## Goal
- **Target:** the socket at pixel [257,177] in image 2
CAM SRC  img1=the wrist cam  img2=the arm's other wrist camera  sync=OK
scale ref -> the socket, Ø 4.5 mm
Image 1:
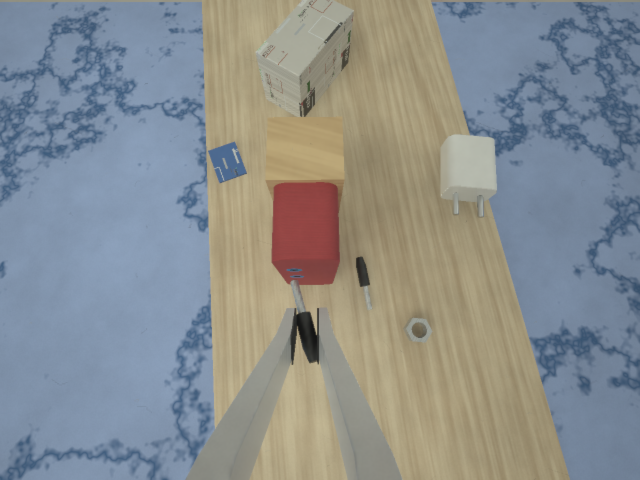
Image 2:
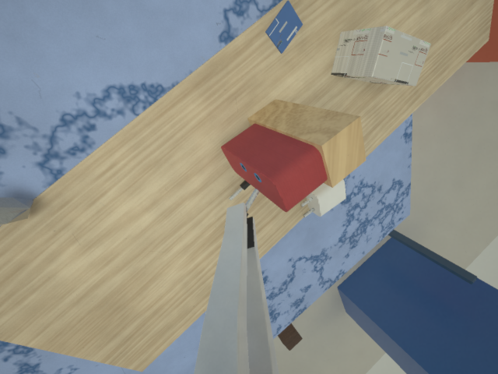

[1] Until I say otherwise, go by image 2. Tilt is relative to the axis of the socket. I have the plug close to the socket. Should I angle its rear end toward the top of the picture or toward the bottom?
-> Top
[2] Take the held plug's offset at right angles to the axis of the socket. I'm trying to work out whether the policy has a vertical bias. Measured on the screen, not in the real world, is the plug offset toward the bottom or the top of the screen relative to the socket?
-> Bottom
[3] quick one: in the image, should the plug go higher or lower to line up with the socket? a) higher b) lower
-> a
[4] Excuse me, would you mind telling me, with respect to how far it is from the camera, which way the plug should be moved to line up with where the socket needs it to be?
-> Farther from the camera
